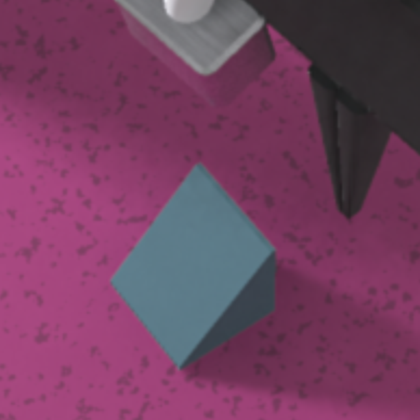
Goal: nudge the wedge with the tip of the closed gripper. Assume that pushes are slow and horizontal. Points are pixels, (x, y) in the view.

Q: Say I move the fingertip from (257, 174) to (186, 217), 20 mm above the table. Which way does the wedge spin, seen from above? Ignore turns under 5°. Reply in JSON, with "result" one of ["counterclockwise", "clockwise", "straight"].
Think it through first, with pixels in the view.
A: In the view, it goes mostly left.
The center of mass is at (204, 268). Projected to the push's height, it's at (204, 260).
The push's line passes above the center of mass.
Pushing left, above the center of mass, turns it counterclockwise.
Answer: {"result": "counterclockwise"}
